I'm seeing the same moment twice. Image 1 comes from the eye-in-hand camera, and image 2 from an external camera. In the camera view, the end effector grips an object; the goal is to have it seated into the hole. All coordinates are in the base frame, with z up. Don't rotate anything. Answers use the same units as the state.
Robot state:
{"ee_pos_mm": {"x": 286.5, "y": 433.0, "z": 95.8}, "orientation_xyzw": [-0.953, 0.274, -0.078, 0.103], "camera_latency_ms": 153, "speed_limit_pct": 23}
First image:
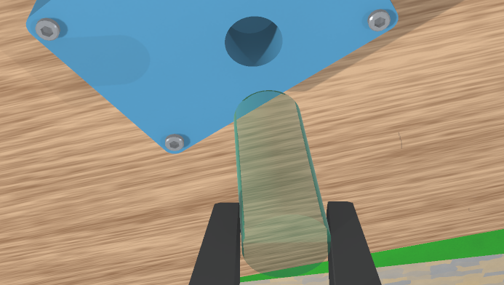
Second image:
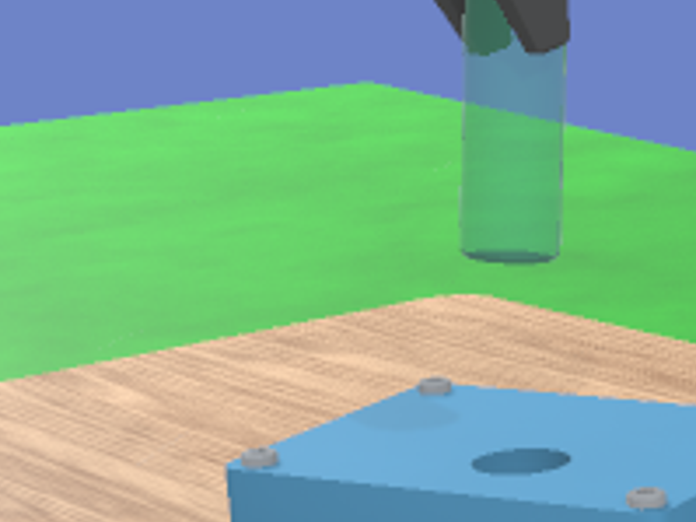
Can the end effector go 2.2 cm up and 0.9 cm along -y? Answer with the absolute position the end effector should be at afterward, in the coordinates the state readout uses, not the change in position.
{"x": 286.5, "y": 424.0, "z": 117.8}
